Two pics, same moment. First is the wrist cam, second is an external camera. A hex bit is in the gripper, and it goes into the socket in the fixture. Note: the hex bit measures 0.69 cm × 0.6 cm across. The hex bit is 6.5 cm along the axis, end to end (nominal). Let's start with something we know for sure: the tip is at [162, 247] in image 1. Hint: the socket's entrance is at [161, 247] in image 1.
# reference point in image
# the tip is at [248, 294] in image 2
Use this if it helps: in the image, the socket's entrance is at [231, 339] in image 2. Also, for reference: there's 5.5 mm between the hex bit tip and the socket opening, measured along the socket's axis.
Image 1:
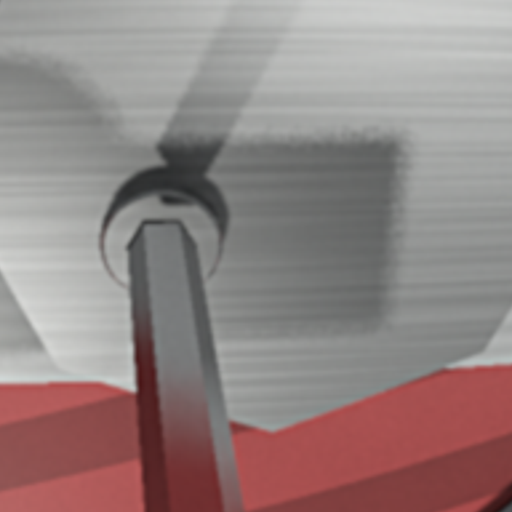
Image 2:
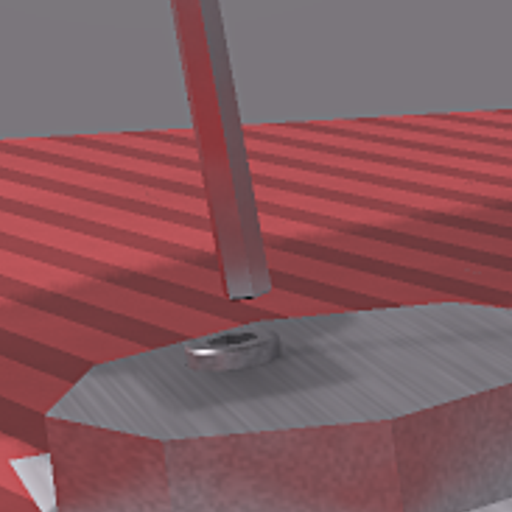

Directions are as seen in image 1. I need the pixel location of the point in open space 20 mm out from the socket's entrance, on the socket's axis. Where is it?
[167, 359]

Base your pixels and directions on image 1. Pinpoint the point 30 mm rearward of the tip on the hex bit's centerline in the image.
[188, 465]

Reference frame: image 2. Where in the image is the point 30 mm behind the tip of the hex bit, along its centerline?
[208, 75]

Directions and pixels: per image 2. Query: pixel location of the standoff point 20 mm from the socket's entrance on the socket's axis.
[211, 190]

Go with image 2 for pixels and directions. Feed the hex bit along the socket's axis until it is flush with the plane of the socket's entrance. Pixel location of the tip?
[253, 335]

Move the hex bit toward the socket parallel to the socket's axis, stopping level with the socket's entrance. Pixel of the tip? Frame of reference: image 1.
[160, 222]

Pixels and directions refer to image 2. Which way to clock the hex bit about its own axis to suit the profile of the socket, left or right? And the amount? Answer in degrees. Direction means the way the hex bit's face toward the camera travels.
left, 1 degree

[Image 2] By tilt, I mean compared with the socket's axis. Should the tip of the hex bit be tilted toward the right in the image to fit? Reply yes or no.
no

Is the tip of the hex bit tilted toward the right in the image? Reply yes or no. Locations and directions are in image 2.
yes

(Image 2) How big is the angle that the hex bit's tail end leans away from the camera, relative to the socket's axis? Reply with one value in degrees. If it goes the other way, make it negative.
-3

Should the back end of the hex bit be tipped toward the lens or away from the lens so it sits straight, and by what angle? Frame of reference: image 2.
Away from the lens, 3°

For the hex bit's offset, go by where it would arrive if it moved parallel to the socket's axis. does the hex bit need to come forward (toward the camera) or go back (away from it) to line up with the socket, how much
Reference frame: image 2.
forward, 0.6 mm

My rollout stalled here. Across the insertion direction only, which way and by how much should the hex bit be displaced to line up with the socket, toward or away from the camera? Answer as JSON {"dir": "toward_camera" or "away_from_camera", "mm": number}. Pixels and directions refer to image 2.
{"dir": "toward_camera", "mm": 0.6}

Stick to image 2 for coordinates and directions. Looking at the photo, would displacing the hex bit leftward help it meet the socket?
Yes

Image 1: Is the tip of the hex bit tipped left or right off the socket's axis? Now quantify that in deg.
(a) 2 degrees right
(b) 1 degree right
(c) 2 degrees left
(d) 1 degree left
c
